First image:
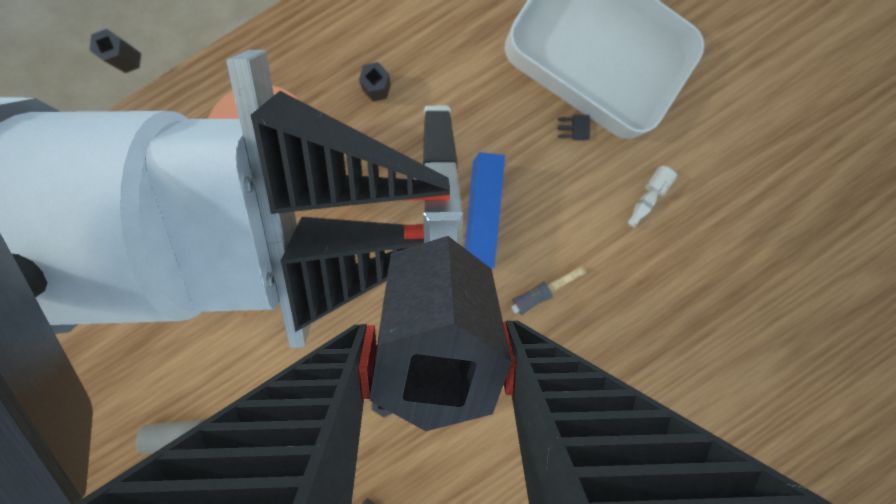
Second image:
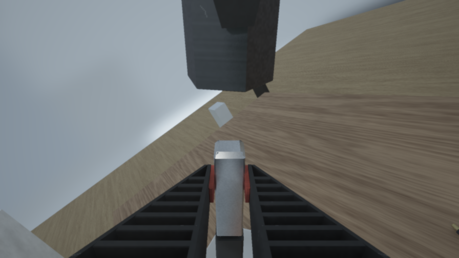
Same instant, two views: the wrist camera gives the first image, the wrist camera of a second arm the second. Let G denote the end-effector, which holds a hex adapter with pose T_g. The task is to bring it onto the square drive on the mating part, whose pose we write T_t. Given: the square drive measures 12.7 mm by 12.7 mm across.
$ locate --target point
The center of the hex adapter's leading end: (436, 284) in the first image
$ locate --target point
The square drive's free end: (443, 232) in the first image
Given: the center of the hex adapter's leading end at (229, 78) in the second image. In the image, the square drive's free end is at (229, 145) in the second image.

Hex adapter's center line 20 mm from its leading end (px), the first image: (437, 334)
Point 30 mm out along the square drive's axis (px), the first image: (446, 286)
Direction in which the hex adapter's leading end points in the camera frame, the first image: [-0.03, -0.51, 0.86]
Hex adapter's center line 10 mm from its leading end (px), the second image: (229, 49)
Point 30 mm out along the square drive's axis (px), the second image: (229, 74)
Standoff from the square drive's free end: 29.4 mm
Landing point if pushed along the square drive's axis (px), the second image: (229, 149)
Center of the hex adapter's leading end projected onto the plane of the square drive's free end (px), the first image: (435, 232)

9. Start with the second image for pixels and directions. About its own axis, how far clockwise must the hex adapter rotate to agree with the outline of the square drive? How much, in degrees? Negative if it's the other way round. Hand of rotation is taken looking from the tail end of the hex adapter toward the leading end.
-12

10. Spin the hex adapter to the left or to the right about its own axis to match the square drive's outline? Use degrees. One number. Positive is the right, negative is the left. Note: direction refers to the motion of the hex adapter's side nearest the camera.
12

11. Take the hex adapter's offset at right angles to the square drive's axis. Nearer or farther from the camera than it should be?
nearer

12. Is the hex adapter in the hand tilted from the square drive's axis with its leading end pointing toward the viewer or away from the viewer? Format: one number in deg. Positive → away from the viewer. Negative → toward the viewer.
0
